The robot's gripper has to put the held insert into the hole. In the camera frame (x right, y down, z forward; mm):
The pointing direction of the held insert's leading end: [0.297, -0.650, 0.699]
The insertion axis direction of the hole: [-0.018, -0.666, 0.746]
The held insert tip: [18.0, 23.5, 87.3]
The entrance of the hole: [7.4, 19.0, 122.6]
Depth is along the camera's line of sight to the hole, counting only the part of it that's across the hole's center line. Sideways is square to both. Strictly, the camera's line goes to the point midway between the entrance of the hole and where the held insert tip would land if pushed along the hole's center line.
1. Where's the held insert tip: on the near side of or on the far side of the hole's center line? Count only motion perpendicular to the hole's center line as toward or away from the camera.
Near side
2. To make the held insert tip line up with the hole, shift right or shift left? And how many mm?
13 mm left
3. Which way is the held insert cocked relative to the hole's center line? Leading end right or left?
Right
